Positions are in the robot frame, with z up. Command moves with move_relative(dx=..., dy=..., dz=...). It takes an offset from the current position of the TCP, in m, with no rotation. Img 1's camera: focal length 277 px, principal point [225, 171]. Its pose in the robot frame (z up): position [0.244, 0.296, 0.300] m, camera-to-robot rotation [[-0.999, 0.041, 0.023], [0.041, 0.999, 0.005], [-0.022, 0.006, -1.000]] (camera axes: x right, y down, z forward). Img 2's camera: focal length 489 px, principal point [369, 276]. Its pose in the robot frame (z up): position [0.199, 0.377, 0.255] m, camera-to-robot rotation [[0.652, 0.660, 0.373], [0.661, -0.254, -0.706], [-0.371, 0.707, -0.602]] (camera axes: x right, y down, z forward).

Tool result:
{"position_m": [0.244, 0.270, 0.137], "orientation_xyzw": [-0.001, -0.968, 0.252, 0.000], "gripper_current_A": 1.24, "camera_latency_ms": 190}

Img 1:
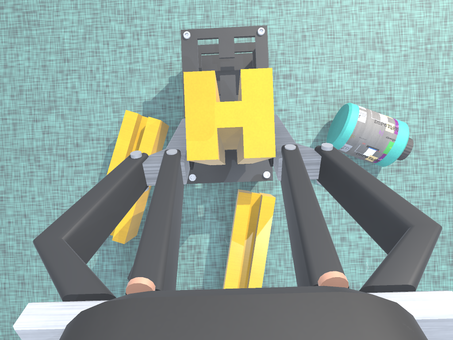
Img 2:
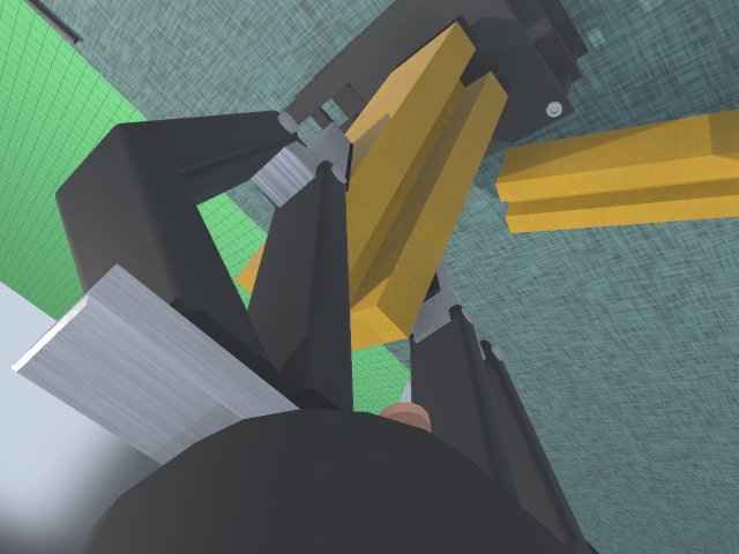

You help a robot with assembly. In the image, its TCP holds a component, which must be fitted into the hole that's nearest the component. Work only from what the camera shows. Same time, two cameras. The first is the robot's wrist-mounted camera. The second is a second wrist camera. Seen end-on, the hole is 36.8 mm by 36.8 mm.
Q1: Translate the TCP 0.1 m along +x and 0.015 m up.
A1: move_relative(dx=0.100, dy=0.000, dz=0.015)
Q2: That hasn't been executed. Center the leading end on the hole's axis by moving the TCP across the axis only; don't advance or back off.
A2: move_relative(dx=0.000, dy=0.000, dz=0.000)
